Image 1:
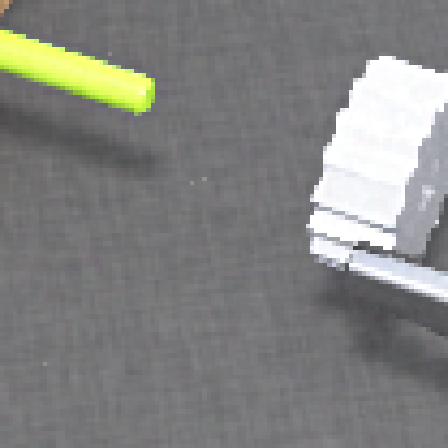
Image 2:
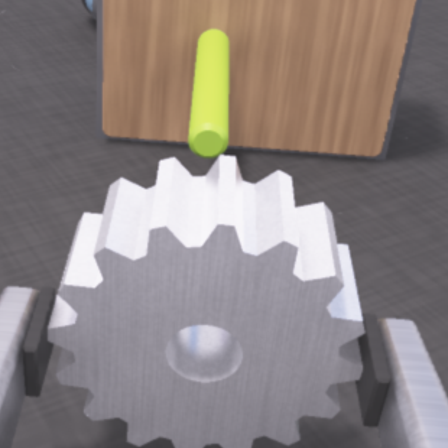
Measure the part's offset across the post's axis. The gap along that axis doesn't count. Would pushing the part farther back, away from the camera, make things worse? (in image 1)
Yes
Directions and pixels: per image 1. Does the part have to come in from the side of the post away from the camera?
Yes
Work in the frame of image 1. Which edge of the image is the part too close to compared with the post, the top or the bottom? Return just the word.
top
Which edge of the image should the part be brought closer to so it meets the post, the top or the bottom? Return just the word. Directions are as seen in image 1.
bottom
